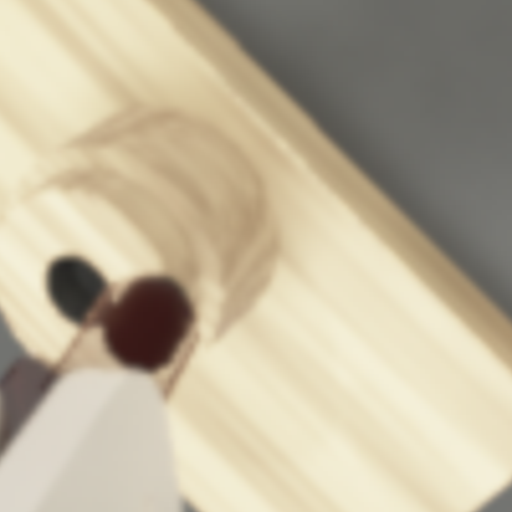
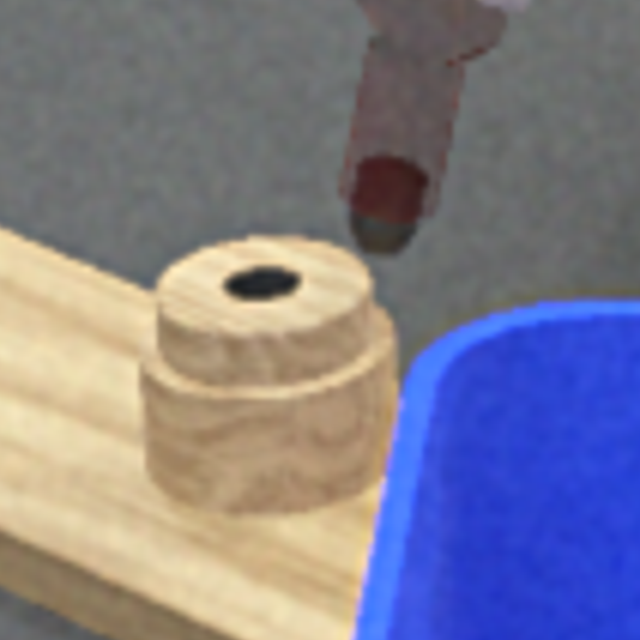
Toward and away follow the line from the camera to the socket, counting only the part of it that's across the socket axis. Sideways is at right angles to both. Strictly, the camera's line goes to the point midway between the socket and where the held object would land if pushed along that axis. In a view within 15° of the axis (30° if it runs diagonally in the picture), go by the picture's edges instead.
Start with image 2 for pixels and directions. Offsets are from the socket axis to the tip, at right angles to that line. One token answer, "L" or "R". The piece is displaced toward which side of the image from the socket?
R
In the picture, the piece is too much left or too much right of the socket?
Too much right
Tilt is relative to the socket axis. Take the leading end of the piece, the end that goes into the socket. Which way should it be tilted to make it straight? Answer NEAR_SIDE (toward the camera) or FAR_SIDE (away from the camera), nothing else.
NEAR_SIDE
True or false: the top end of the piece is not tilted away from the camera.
True
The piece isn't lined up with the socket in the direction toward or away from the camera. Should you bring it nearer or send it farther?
Nearer
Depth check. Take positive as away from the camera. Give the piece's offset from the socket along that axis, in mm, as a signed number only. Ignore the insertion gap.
+1.2
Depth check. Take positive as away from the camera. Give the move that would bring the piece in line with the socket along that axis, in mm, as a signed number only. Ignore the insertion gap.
-1.2
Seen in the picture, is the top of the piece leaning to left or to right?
right
